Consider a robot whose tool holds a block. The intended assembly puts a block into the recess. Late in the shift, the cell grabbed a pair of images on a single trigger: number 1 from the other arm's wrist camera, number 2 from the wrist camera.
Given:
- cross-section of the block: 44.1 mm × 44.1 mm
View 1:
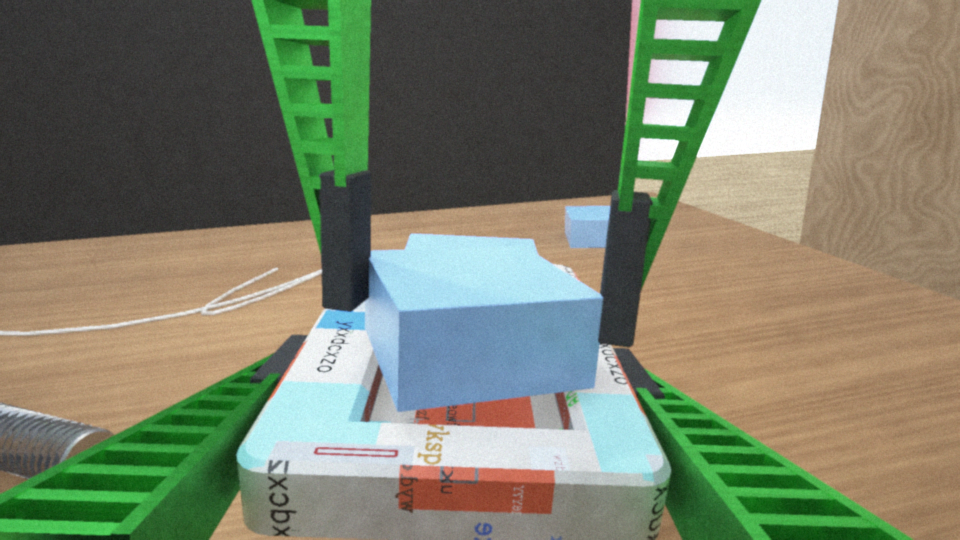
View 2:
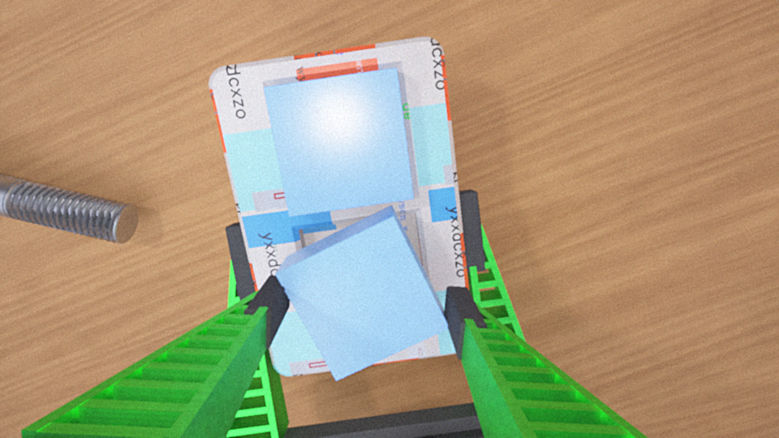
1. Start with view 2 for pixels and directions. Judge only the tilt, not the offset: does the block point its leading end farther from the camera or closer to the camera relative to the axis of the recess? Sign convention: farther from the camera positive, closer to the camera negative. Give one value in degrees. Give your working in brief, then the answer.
If it were straight, the block would be seen about 22° from end-on
It's seen about 19° from end-on
Its rear end leans 22 - 19 = 3° closer to the camera, so its leading end points farther from the camera
Answer: 3
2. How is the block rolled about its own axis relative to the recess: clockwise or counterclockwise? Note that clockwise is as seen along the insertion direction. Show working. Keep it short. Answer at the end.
Across its leading end, its midline runs from (314, 304) to (417, 255)
Matched to the recess, that would run from (308, 288) to (422, 272)
So it's rolled about 18° counterclockwise
Answer: counterclockwise
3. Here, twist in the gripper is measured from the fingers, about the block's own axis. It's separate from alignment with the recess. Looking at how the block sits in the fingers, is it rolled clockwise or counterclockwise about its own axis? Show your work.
Across its leading end, its midline runs from (314, 304) to (417, 255)
Square in the fingers, that would run from (307, 277) to (422, 284)
So it's rolled about 30° counterclockwise
Answer: counterclockwise
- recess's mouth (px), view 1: (468, 367)
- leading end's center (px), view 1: (469, 356)
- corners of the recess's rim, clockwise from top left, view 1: (388, 324), (549, 331), (575, 424), (358, 416)
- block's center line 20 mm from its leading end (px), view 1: (473, 277)
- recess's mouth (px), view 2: (365, 278)
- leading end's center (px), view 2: (365, 280)
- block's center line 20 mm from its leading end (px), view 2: (363, 300)
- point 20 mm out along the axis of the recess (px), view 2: (364, 299)
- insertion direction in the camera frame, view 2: [-0.02, -0.25, 0.97]
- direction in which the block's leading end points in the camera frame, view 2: [-0.02, -0.20, 0.98]
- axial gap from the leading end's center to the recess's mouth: 3.0 mm
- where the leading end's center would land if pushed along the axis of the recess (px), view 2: (365, 277)
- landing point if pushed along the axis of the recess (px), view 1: (468, 367)
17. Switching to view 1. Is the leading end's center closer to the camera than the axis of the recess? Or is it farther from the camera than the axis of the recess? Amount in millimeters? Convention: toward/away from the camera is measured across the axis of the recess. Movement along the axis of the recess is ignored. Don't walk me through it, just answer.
farther, 0.1 mm
